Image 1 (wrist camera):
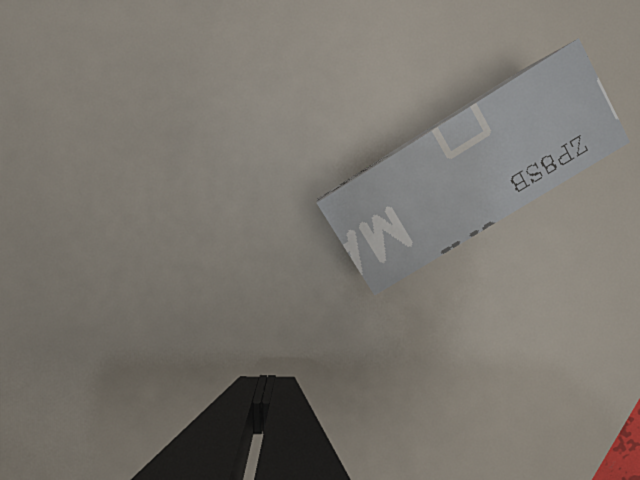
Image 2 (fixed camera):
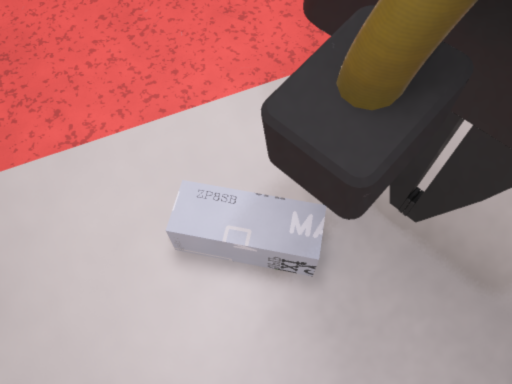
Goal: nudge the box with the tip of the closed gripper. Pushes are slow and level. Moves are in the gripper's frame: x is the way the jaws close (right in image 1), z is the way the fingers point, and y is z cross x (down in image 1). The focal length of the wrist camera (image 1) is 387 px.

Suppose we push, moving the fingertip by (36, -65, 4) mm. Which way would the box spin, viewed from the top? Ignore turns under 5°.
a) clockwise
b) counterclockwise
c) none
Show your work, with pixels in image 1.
The push goes from (268, 389) to (392, 177).
In image 1, it goes mostly up.
The center of mass is at (453, 174). Projected to the push's height, it's at (462, 173).
The push's line passes left of the center of mass.
Pushing up, left of the center of mass, turns it clockwise.
Answer: a

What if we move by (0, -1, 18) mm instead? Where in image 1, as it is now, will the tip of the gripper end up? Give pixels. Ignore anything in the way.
(274, 358)

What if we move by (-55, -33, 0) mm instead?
(77, 286)

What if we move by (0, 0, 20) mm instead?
(275, 357)

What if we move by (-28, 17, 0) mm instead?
(181, 435)

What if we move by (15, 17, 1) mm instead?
(316, 436)
